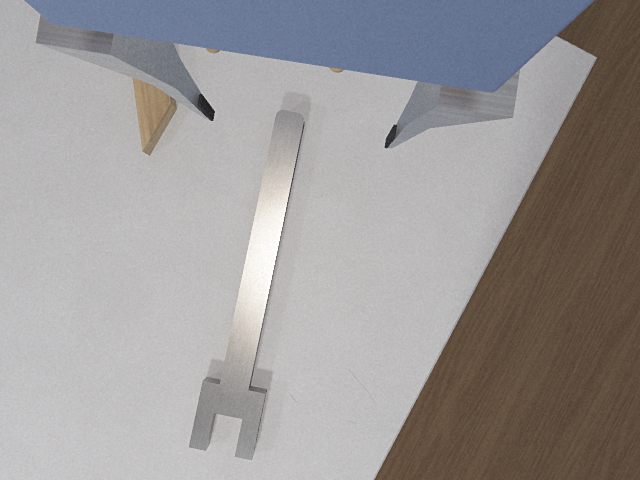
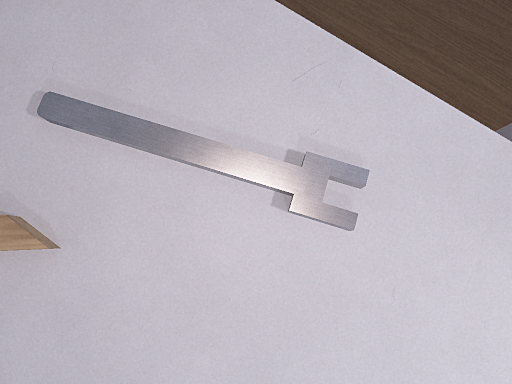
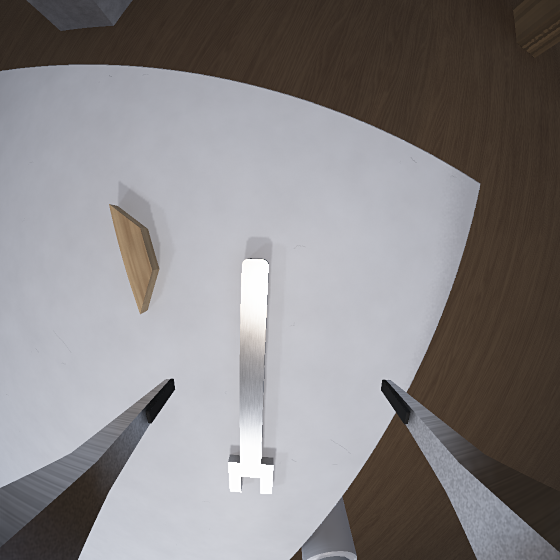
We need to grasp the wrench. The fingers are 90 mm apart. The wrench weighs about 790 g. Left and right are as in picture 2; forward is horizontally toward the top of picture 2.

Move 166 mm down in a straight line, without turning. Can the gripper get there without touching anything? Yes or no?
No
